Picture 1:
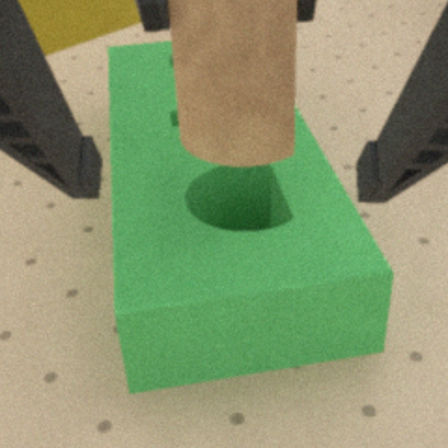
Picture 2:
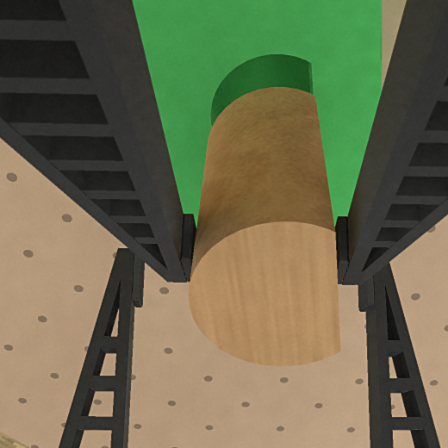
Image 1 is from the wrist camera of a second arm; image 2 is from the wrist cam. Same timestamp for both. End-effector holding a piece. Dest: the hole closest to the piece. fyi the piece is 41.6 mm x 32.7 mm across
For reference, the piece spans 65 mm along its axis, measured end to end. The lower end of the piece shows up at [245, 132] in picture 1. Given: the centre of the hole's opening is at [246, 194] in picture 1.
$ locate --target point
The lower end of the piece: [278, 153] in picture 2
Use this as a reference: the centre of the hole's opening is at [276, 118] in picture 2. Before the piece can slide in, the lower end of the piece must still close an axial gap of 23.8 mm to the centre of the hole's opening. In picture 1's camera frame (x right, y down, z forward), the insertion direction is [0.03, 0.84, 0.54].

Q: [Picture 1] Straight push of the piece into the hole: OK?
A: Yes. It's lined up and straight, so slide it straight in.

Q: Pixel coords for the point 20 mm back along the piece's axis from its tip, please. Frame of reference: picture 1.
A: [243, 74]

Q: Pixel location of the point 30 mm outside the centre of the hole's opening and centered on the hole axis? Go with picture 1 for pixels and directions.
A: [244, 115]

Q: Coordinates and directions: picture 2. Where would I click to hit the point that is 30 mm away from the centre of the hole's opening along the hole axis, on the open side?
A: [278, 165]

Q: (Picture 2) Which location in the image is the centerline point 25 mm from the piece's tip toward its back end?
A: [279, 200]

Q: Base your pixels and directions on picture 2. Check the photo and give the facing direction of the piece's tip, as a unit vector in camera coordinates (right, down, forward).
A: [-0.02, -0.61, 0.79]

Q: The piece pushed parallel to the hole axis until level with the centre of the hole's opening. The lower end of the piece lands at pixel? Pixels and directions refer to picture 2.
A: [276, 117]

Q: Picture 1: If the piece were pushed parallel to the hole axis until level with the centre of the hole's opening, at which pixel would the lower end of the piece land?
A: [246, 193]
